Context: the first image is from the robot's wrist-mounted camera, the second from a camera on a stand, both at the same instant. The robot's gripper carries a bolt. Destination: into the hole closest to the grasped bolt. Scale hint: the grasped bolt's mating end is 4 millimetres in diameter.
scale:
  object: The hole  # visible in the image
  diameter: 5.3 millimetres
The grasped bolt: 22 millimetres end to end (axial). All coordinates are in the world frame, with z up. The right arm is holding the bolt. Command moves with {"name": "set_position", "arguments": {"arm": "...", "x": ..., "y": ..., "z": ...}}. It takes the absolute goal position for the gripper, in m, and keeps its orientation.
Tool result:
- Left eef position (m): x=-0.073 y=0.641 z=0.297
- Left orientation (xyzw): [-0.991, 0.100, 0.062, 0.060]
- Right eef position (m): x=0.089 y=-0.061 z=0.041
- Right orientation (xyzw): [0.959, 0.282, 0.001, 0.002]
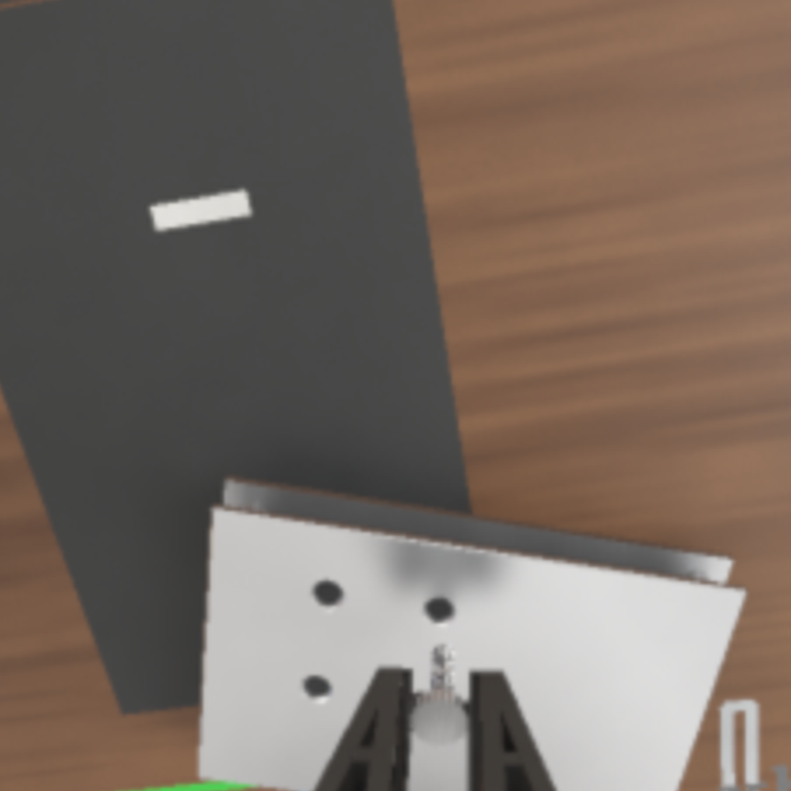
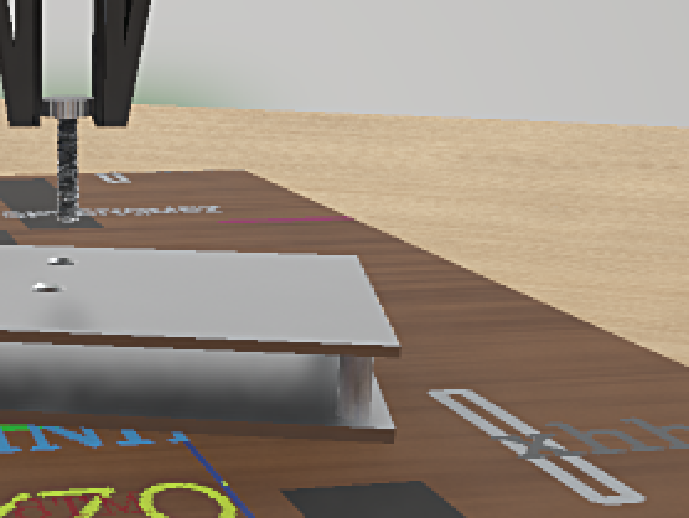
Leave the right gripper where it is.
{"name": "set_position", "arguments": {"arm": "right", "x": 0.089, "y": -0.061, "z": 0.041}}
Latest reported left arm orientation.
[-0.991, 0.100, 0.062, 0.060]
